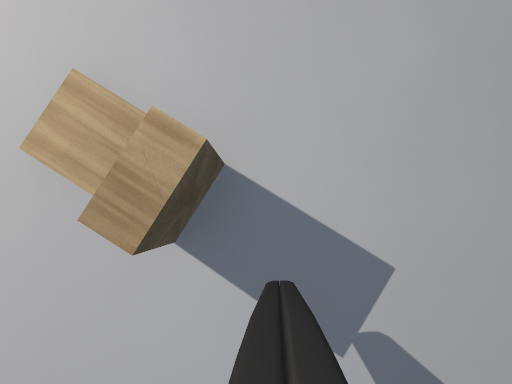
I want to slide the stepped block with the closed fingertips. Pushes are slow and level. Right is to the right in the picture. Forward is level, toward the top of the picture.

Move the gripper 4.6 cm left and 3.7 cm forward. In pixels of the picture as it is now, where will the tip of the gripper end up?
(166, 193)

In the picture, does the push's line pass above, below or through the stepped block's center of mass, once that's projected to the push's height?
Through it

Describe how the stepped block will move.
It slides along with almost no turn.
